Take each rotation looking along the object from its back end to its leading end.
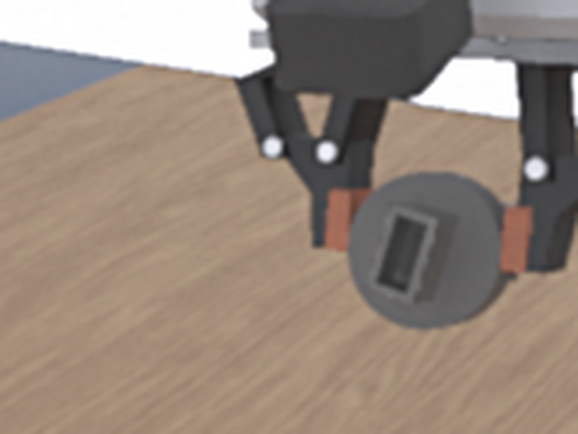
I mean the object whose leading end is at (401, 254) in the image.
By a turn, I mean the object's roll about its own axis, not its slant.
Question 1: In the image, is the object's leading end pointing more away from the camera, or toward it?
toward

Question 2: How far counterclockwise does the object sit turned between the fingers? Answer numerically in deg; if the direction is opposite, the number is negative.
+11
